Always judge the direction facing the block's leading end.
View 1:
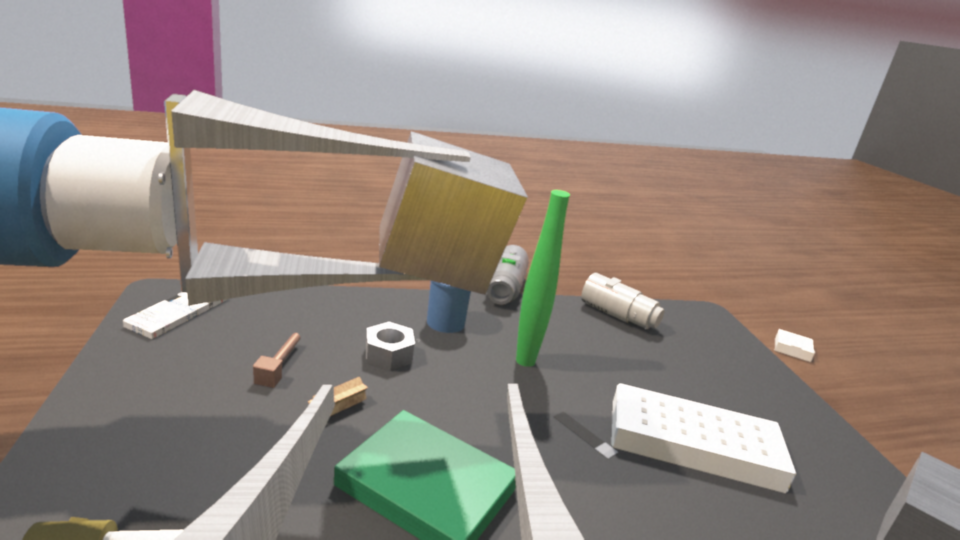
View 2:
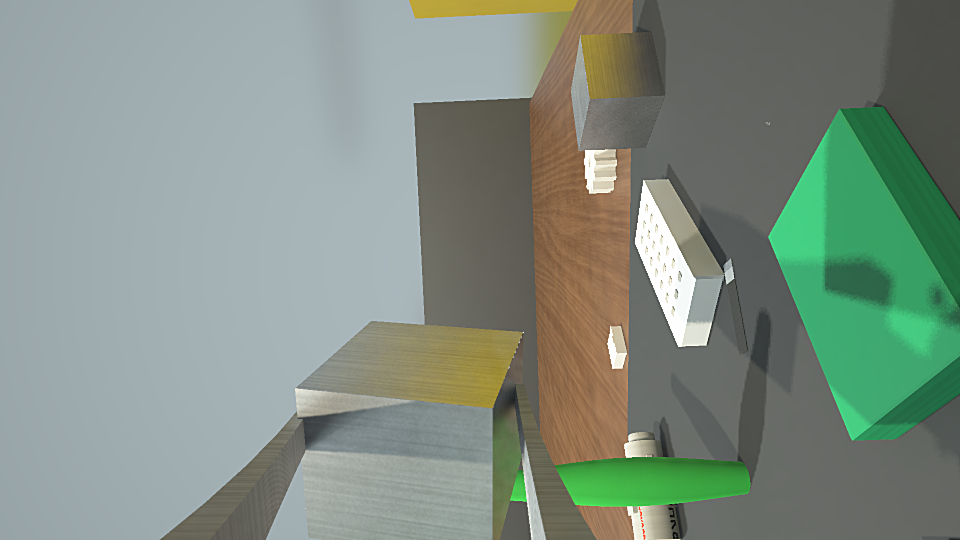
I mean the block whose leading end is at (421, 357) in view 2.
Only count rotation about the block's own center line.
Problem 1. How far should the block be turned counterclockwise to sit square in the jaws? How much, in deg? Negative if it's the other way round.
+12.5

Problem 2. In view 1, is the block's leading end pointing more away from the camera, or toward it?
toward
